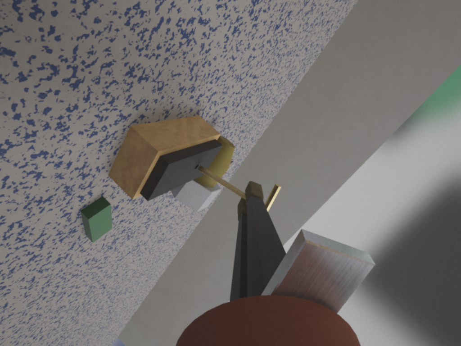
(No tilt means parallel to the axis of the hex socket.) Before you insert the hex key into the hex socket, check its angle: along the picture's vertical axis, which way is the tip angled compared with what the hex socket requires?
Down
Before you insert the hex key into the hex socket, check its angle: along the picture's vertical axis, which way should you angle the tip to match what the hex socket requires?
Up
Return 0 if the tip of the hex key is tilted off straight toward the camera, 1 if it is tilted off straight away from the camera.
1
